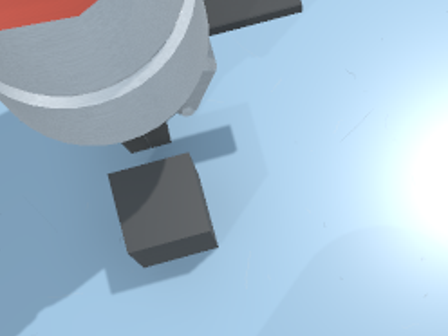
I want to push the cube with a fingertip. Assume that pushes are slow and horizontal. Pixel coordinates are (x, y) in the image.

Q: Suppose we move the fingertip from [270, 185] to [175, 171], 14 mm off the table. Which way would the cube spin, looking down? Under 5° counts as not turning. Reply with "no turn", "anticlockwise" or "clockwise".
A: anticlockwise
